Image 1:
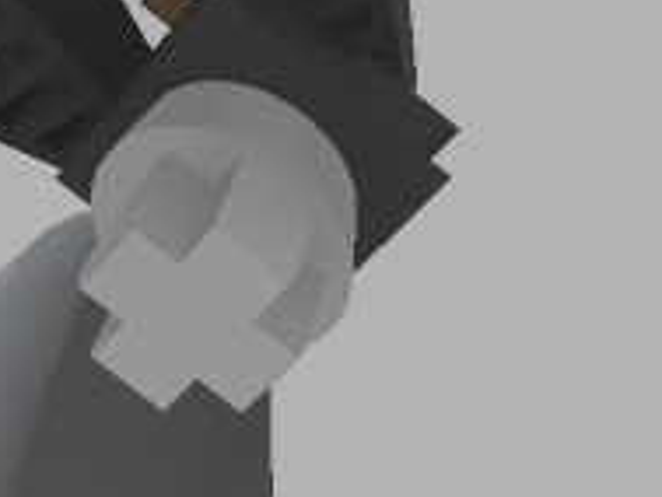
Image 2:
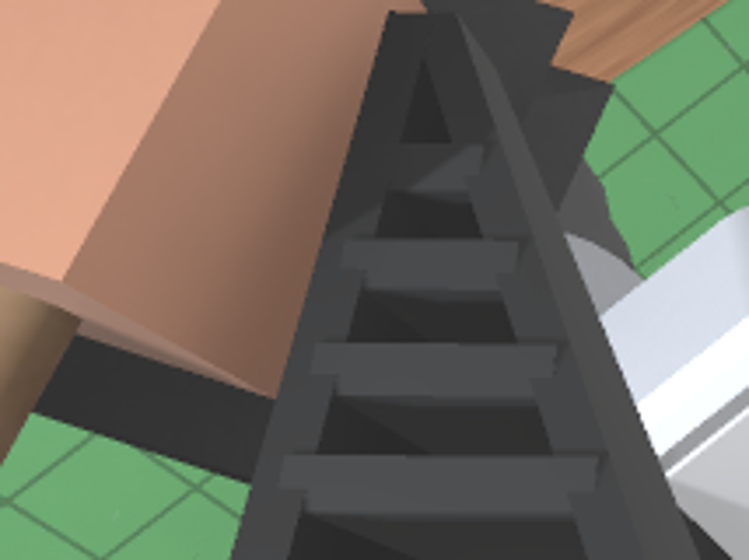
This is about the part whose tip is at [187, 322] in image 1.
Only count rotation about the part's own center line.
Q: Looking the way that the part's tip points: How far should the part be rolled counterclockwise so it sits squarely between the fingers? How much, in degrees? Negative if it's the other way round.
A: 17
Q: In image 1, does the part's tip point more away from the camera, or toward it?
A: toward
